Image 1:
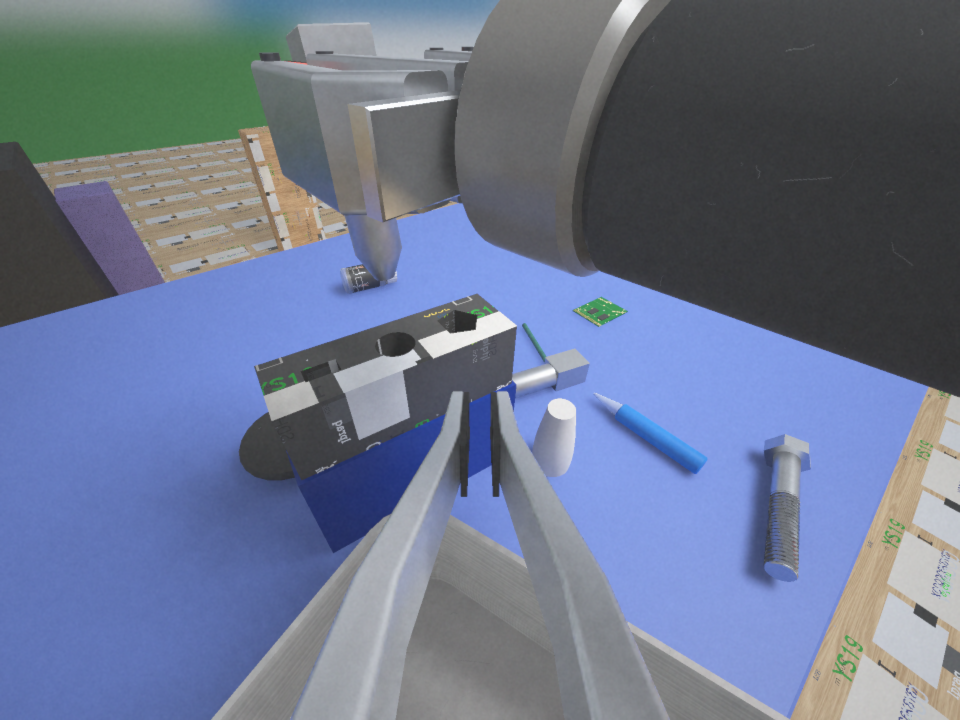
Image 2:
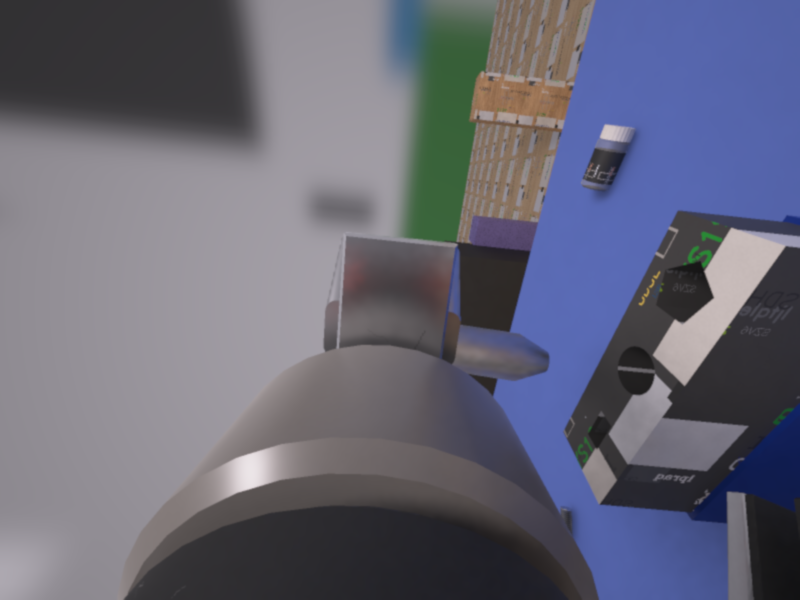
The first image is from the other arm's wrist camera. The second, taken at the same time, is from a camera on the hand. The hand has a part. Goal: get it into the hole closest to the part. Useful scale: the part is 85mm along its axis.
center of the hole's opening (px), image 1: (395, 344)
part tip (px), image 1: (384, 276)
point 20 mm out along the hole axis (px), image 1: (390, 311)
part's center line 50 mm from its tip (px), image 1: (355, 151)
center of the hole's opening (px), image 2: (634, 370)
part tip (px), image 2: (545, 361)
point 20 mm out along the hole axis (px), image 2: (588, 365)
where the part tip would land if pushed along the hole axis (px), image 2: (635, 370)
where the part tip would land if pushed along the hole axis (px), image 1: (395, 344)
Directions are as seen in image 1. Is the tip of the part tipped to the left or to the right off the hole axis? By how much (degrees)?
right, 4 degrees
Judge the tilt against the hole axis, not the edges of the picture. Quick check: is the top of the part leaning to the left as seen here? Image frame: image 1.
Yes.
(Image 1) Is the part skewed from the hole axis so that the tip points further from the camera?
no
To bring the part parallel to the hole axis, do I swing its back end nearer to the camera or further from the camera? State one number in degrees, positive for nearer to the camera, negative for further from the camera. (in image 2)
7
